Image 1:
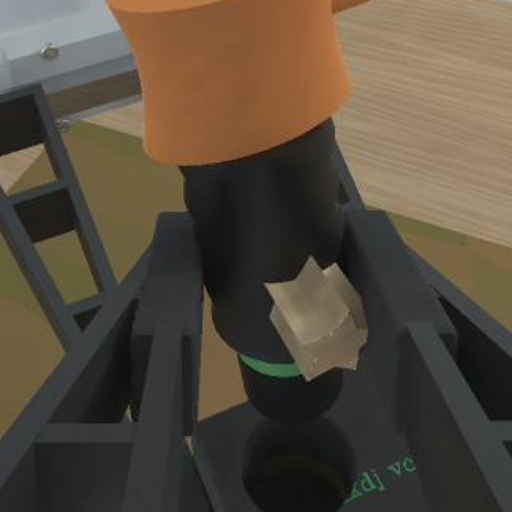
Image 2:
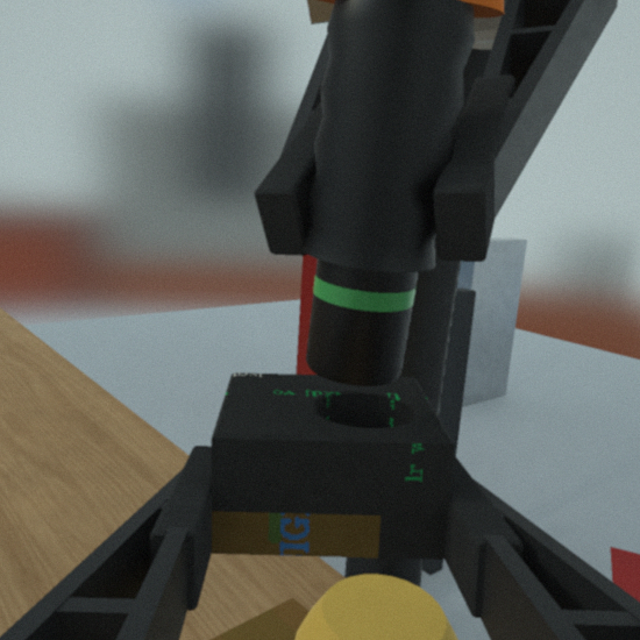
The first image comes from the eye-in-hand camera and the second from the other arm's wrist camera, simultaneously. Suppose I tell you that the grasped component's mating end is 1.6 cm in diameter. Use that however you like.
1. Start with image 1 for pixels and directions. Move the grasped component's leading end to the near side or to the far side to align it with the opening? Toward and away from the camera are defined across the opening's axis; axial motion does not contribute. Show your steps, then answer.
Image 1: leading end at x=293, y=379, opening at x=296, y=463
Image 2: leading end at x=352, y=367, opening at x=364, y=408
Let g be the gap along the axis, d the offset away from image 1's camera, and s the offset to the right in image 1
s ≈ -0.6 mm
In image 1 it looks 12.0 mm out along the axis: 0.47 g + 0.88 d = 12.0
In image 2 it looks 6.5 mm out along the axis: 0.94 g - 0.33 d + 0.12 s = 6.5
Solving: g = 9.9 mm, d = 8.3 mm
Answer: near side
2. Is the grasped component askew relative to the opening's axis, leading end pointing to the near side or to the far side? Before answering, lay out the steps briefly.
If it were straight, the grasped component would be seen about 33° from end-on
It's seen about 35° from end-on
Its rear end leans 35 - 33 = 2° to the far side, so its leading end points to the near side
Answer: near side
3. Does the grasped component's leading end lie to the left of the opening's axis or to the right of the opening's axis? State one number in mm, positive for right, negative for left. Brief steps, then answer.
Leading end at x=293, y=379, opening at x=296, y=463
Gap along the axis ≈ 9.9 mm
Pushed straight in, it lands at x=293, y=414
Its miss has a component of 3.9 px left
Scale that way ≈ 6.19 px/mm
Offset = 3.9 / 6.19 = 0.6 mm
Answer: -0.6
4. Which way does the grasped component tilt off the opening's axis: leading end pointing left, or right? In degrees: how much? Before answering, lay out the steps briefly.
Leading end at x=293, y=379
50 mm back along its center line: x=254, y=142
If it were straight, that would be at x=294, y=150
The difference has a component of 40.9 px left
At about 7.89 px/mm, that's 40.9 / 7.89 = 5.2 mm
Its rear end leans asin(5.2 / 50) = 6° that way, so its leading end points right
Answer: right, 6°
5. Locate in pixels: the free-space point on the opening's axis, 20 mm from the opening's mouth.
x=297, y=391
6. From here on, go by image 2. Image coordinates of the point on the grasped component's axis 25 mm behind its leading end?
x=373, y=218
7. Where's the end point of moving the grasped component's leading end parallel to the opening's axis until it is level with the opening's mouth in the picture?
x=350, y=423
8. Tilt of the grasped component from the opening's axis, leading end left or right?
left
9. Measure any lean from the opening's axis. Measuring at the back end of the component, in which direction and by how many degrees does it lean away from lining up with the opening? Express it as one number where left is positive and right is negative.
-5°
